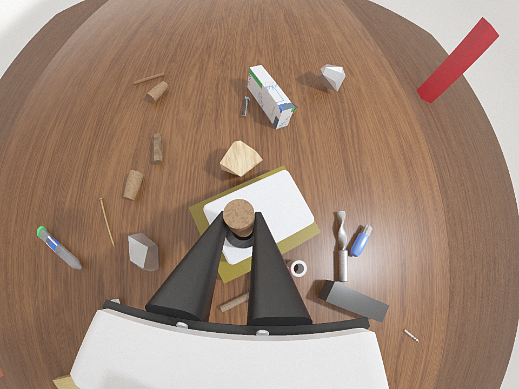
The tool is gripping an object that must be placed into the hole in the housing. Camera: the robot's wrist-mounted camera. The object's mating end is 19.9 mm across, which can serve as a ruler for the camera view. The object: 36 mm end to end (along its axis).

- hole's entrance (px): (243, 228)
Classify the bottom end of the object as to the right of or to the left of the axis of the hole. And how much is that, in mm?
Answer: 0 mm
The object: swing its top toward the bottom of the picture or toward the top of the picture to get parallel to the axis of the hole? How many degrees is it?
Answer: down, 8.2 degrees
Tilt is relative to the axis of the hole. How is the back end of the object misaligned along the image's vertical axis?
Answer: Tilted up
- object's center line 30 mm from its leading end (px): (239, 216)
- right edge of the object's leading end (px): (252, 228)
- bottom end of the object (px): (243, 228)
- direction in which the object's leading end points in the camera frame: [0.02, 0.42, 0.91]
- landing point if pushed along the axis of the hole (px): (243, 228)
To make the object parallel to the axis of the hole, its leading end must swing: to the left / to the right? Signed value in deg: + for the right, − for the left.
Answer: -7.9
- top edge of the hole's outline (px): (243, 216)
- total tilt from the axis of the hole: 11.5 degrees
